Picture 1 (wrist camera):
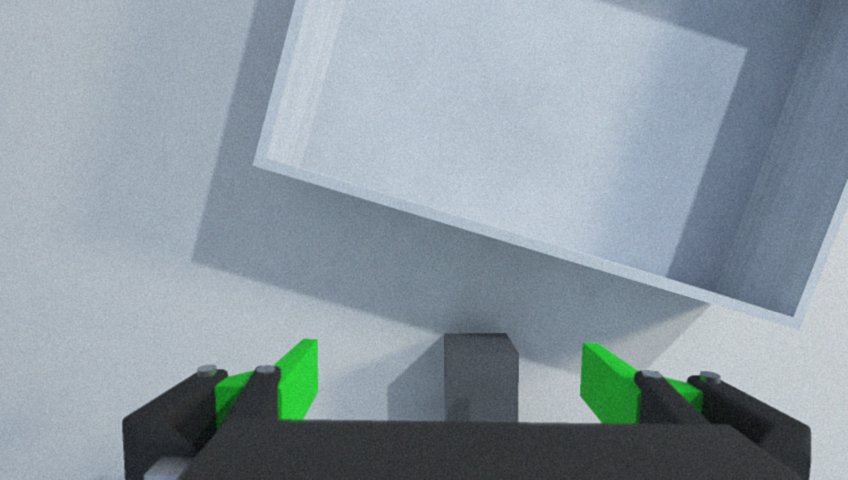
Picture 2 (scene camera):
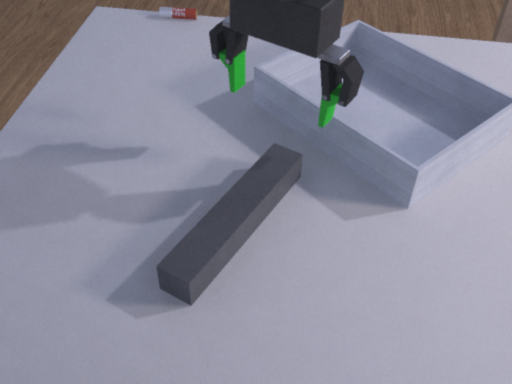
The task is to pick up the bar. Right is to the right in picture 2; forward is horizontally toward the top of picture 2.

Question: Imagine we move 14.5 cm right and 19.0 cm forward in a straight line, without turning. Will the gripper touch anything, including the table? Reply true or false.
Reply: false
